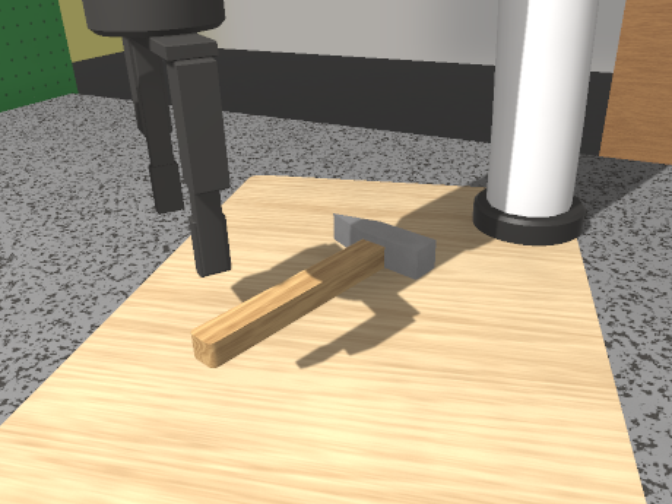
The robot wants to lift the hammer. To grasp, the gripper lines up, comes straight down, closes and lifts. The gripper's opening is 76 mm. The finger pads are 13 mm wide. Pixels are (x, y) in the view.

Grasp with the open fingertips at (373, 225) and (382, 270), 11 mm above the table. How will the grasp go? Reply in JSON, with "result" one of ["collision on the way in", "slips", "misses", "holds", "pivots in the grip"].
{"result": "holds"}
